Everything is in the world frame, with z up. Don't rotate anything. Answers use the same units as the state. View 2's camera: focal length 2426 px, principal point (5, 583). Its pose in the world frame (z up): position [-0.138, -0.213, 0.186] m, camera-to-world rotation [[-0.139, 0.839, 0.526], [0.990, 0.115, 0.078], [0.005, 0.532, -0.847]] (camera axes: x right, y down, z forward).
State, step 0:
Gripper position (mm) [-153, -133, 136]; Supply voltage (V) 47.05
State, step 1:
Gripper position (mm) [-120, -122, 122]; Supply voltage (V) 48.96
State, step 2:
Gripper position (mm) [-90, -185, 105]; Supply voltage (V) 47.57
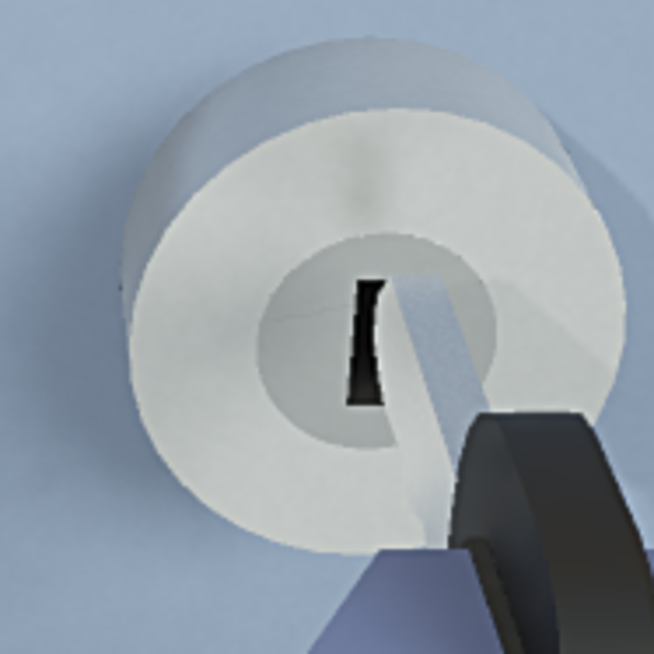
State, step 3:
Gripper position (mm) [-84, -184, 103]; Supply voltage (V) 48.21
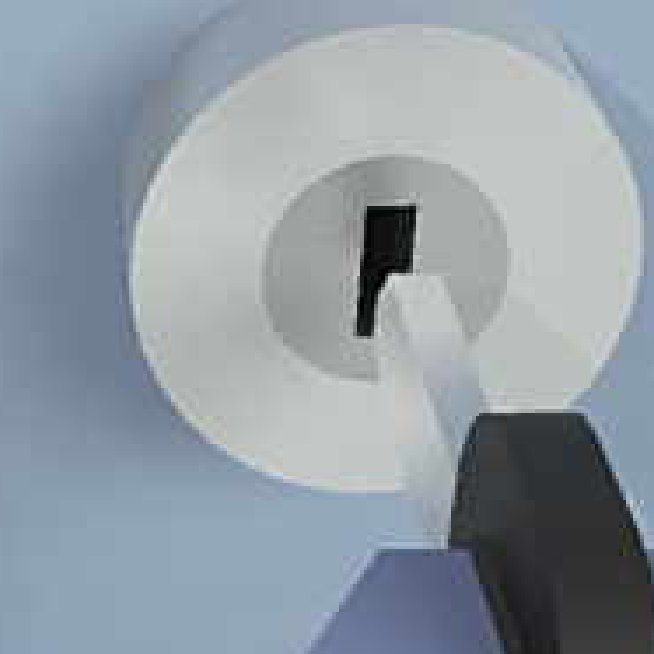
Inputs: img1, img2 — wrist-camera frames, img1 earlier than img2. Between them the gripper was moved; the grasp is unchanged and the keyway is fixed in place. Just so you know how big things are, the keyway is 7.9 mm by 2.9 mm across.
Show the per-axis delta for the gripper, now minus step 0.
[69, -51, -33]

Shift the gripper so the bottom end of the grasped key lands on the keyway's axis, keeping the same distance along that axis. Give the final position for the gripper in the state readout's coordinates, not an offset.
[-84, -184, 103]

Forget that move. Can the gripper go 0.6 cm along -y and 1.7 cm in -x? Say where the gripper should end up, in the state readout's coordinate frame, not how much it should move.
[-101, -190, 103]
